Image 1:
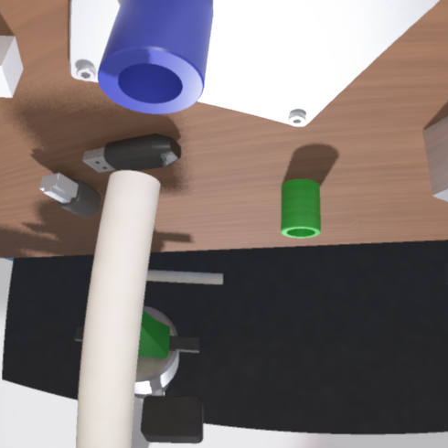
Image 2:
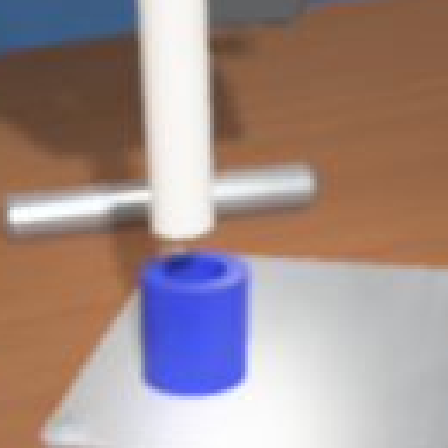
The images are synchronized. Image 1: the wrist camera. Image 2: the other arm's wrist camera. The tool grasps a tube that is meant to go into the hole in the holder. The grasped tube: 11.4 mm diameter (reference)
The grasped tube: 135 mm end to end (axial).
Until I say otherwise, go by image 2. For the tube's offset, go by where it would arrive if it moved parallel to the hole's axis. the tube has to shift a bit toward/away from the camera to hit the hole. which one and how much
away, 15.3 mm
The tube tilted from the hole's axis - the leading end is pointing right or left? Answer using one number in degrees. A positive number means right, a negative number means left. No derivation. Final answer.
2
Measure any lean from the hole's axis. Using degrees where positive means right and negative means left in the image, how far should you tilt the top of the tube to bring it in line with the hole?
2°
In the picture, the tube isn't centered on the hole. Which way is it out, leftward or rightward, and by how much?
Leftward, 2.4 mm
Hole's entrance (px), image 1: x=150, y=84
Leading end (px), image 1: x=134, y=181
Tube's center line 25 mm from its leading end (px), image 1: x=116, y=295
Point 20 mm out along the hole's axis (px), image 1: x=133, y=173
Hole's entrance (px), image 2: x=194, y=269
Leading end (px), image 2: x=182, y=225
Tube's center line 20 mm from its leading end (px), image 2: x=177, y=117
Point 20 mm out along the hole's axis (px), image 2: x=195, y=171
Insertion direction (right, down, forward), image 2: [0.06, 0.84, 0.54]
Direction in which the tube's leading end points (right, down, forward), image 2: [0.10, 0.83, 0.55]
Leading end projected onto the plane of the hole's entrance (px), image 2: x=182, y=300
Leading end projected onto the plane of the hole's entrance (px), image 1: x=144, y=124
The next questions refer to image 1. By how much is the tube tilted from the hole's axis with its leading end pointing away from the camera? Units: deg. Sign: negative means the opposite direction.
-1
